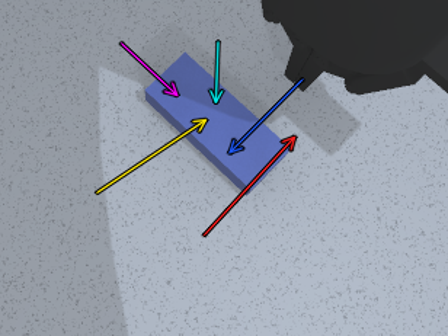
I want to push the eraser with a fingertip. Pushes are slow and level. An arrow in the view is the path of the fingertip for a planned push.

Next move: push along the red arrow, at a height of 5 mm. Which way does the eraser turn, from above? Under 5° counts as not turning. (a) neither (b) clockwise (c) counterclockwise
c
